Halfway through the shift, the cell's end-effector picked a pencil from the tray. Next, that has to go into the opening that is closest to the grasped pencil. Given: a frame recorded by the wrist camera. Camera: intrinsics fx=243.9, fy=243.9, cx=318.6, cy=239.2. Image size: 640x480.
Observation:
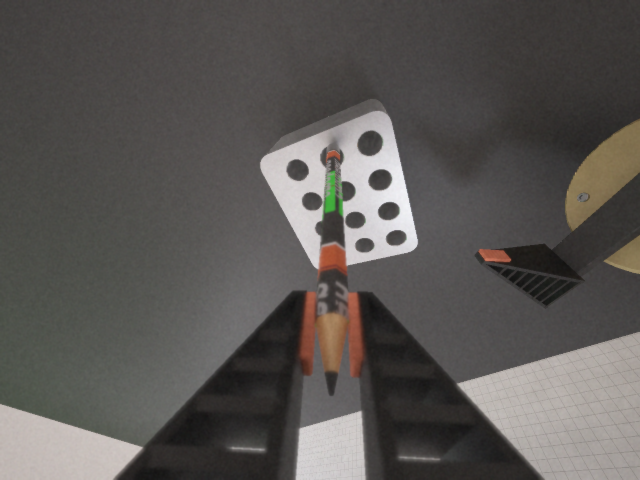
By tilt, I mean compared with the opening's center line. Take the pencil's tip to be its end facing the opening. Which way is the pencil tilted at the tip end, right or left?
Left
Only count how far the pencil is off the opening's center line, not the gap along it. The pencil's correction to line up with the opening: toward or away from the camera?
Away
